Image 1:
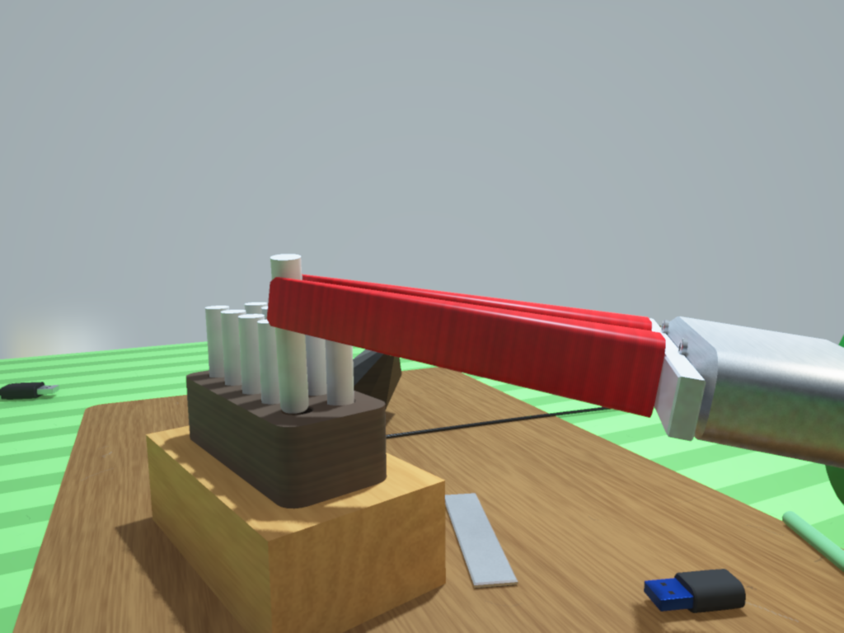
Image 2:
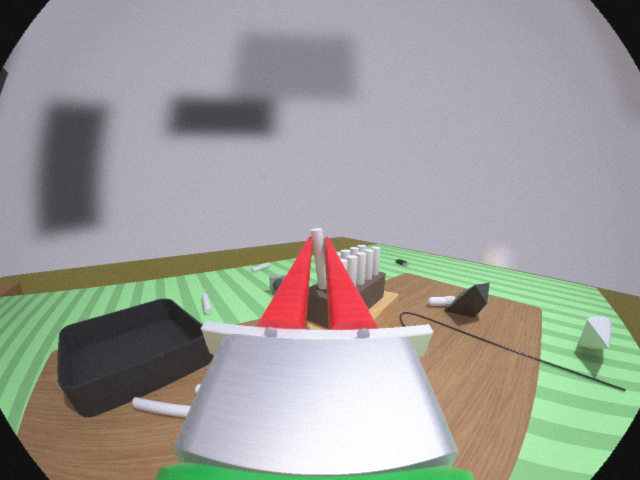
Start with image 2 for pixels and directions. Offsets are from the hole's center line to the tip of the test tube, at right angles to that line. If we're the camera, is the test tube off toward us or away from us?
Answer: away from us

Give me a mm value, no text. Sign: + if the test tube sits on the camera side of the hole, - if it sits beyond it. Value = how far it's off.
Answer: -1.0

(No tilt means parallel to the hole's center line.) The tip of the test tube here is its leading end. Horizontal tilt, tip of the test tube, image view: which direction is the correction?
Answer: Left

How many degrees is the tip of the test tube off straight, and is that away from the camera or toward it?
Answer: 3°, away from the camera

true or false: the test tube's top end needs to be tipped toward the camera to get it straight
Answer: false
